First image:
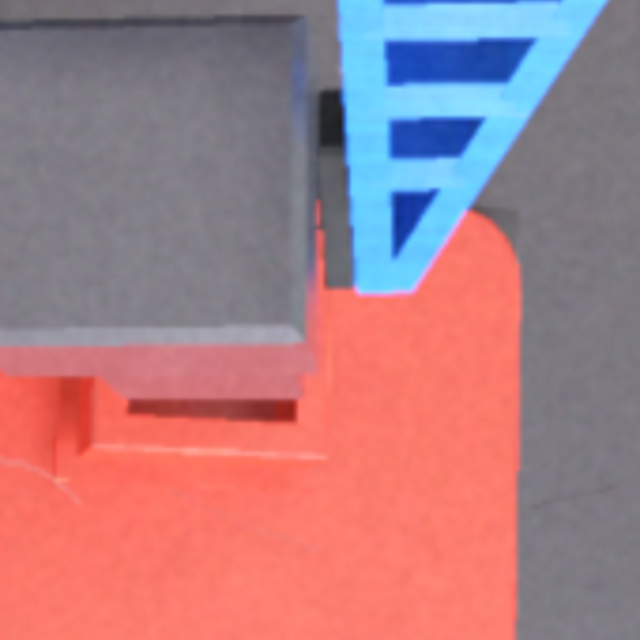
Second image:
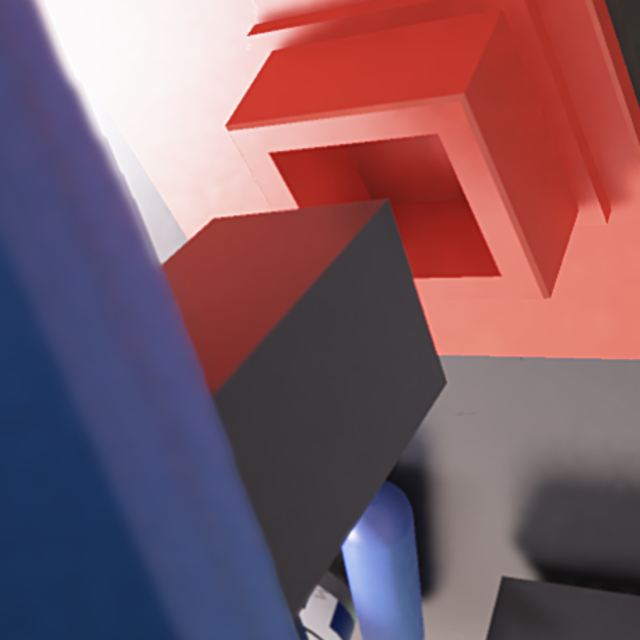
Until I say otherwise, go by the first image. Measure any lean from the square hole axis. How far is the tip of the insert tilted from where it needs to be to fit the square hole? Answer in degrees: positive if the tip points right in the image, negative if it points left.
+16°
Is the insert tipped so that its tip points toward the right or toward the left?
Its tip points toward the right.
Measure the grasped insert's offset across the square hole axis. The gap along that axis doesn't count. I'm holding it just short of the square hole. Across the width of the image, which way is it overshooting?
To the left.
